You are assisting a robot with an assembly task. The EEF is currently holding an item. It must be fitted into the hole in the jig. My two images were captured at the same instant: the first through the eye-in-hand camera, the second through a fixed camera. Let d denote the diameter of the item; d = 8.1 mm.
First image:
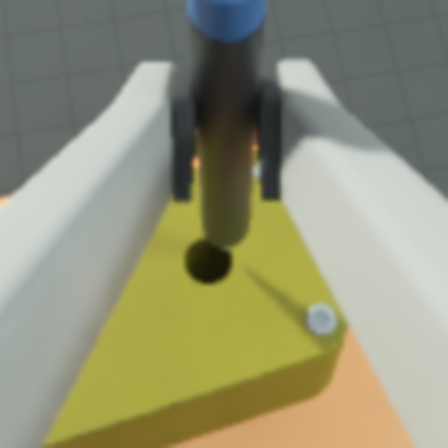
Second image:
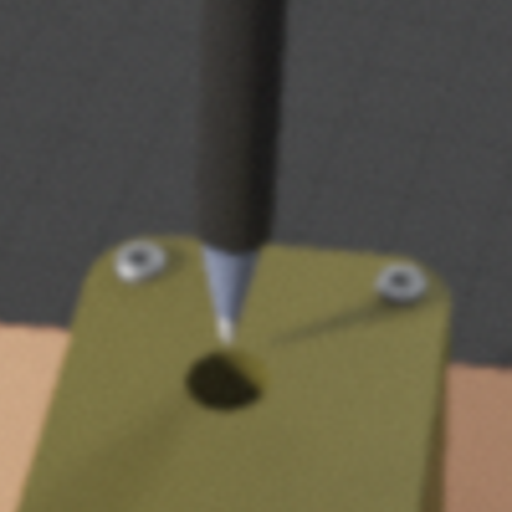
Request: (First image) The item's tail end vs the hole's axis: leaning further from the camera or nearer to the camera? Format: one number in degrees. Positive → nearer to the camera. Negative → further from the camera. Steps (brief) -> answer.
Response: Lower end at [225, 248]
50 mm back along its center line: [226, 155]
If it were straight, that would be at [225, 133]
The difference has a component of 21.5 px nearer to the camera
At about 6.68 px/mm, that's 21.5 / 6.68 = 3.2 mm
Its tail end leans asin(3.2 / 50) = 4° that way, so its lower end points further from the camera
Final answer: 4
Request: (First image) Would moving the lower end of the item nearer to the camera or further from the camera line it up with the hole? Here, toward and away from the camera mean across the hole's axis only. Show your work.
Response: The first image: lower end at [225, 248], hole at [208, 260]
The second image: lower end at [228, 341], hole at [227, 380]
Let g be the gap along the axis, d the offset away from the first image's camera, and s the offset to the right in the first image
s ≈ 3.0 mm
In the first image it looks 1.9 mm out along the axis: 0.3 g + 0.95 d - 0.02 s = 1.9
In the second image it looks 3.9 mm out along the axis: 0.7 g + 0.33 d + 0.63 s = 3.9
Solving: g = 2.2 mm, d = 1.4 mm
Final answer: nearer
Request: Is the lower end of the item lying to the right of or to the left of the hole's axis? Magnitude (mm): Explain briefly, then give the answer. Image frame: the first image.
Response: Lower end at [225, 248], hole at [208, 260]
Gap along the axis ≈ 2.3 mm
Pushed straight in, it lands at [225, 252]
Its miss has a component of 17.0 px to the right
Scale that way ≈ 5.71 px/mm
Offset = 17.0 / 5.71 = 3.0 mm
Final answer: right, 3.0 mm
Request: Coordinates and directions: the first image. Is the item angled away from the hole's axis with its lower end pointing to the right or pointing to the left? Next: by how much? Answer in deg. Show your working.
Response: Lower end at [225, 248]
50 mm back along its center line: [226, 155]
If it were straight, that would be at [225, 133]
The difference has a component of 0.5 px to the right
At about 7.21 px/mm, that's 0.5 / 7.21 = 0.1 mm
Its tail end leans asin(0.1 / 50) = 0° that way
Final answer: 0 deg
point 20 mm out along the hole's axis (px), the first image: [207, 221]
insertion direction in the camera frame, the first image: [-0.03, 0.49, 0.87]
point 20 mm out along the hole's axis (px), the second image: [223, 233]
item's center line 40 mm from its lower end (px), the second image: [243, 40]
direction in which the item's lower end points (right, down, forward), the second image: [-0.08, 0.83, 0.55]
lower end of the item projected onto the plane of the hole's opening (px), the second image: [229, 357]
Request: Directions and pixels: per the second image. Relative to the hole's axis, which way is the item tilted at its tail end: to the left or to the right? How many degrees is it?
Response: right, 3 deg
